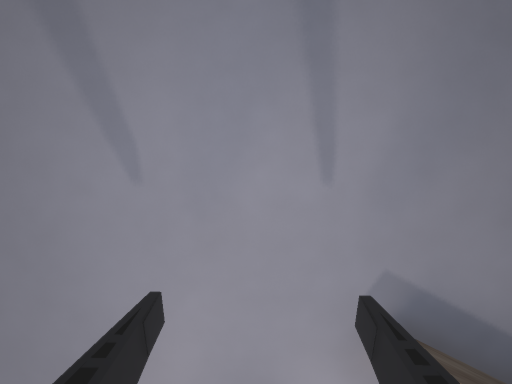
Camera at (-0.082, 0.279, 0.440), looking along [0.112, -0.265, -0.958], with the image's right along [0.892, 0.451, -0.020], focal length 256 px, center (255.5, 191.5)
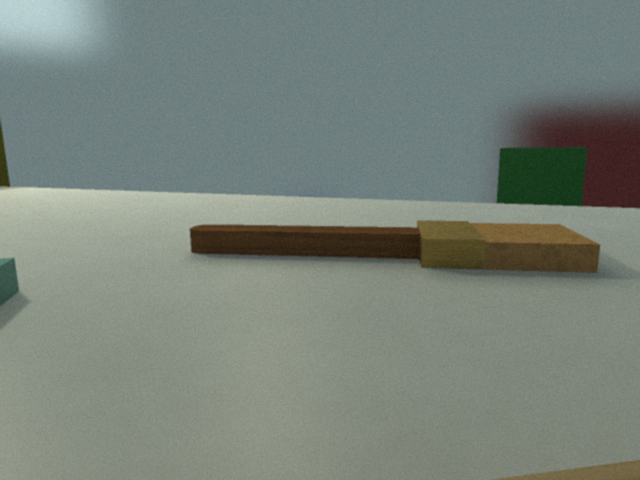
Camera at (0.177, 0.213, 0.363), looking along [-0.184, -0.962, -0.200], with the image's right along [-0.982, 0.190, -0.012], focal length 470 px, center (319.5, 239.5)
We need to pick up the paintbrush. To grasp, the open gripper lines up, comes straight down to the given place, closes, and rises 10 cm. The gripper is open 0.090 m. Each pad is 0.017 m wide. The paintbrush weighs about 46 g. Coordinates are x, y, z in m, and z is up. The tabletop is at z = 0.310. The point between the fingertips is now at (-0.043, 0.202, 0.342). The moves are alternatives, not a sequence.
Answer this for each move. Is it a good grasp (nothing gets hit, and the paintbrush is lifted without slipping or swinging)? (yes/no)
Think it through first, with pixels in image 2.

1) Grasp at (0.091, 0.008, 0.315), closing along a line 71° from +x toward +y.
Open fingertips: (424, 272) and (413, 229)
Their height above the table: 0.005 m
Way in: clear.
The fingers overlap it by 0.008 m from their tips.
Width at the pads: 0.049 m
Once gripped, the pads press on it head-on.
Weight: about 46 g
Center of mass: (415, 242), 0.003 m horizontally from the middle of where it's gripped
The pads can hold that.
Answer: yes

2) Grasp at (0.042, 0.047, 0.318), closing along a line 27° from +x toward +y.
Open fingertips: (504, 270) and (611, 238)
Their height above the table: 0.008 m
Way in: clear.
The fingers overlap it by 0.004 m from their tips.
They meet a corner or a slope.
That's too steep for friction to hold.
Answer: no

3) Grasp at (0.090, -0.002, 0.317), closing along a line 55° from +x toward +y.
Open fingertips: (384, 259) and (429, 224)
Their height above the table: 0.007 m
Way in: clear.
The fingers overlap it by 0.006 m from their tips.
Width at the pads: 0.039 m
Once gripped, the pads press on it about 15° from head-on.
Weight: about 46 g
Center of mass: (415, 242), 0.005 m horizontally from the middle of where it's gripped
The pads can hold that.
Answer: yes
